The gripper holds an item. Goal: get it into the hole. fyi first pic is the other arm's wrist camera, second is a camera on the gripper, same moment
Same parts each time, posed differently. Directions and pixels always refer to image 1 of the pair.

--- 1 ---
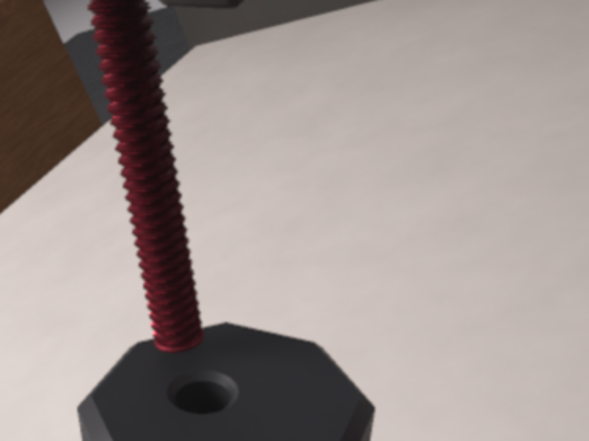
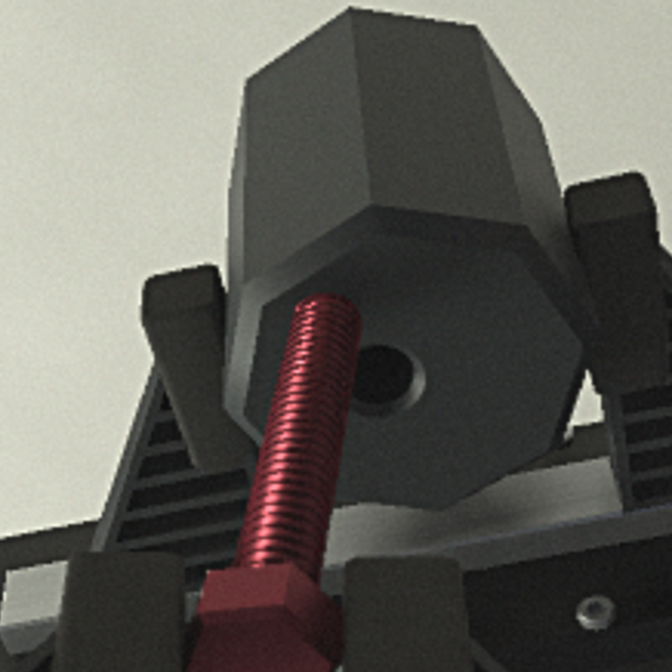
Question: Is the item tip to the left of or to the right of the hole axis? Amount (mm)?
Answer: 3.2 mm left
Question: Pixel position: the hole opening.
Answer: (202, 391)
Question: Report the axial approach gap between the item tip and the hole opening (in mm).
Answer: 1.8

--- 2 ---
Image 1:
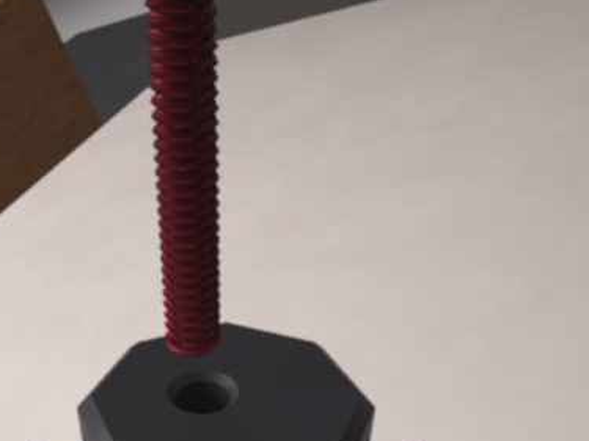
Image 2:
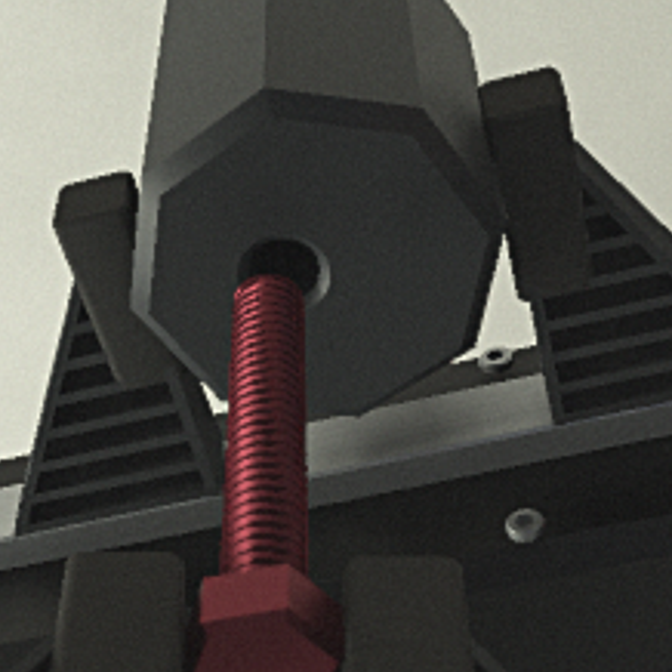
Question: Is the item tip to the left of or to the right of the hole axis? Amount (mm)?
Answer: 1.1 mm left
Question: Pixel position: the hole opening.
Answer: (202, 391)
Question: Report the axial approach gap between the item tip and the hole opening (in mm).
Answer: 7.6

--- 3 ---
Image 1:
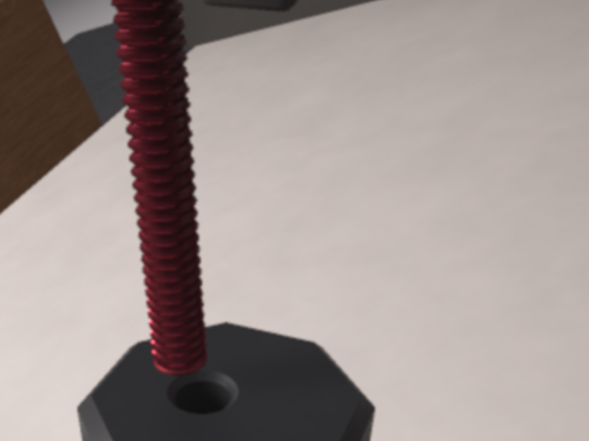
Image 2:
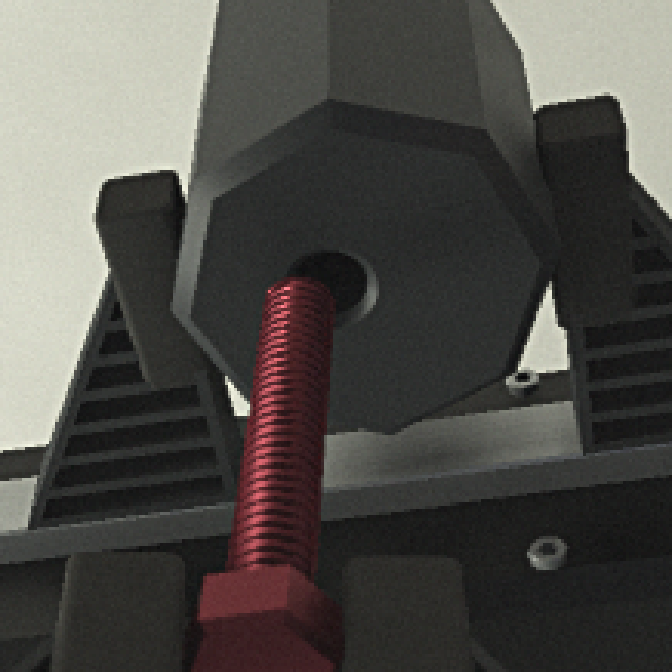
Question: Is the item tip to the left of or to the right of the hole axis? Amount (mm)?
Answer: 3.1 mm left
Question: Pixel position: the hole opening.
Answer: (202, 391)
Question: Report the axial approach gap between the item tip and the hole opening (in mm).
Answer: 4.4

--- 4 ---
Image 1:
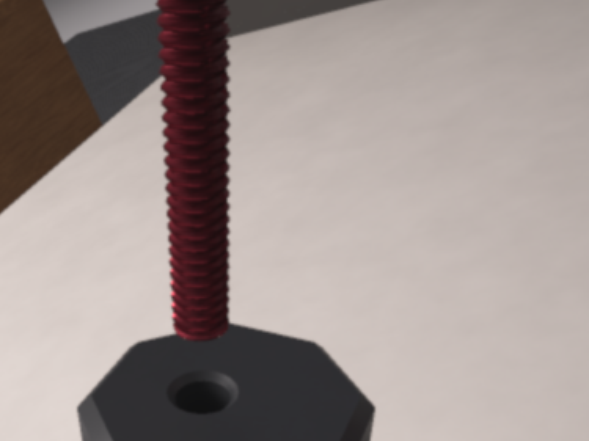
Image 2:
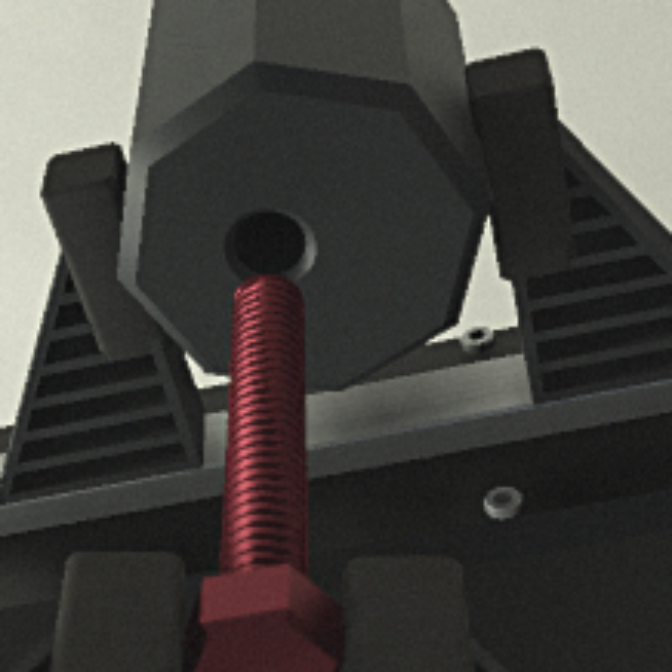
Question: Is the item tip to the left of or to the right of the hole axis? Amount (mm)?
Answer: 0.0 mm
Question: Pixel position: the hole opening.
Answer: (202, 391)
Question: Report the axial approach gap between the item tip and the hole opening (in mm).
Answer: 11.2
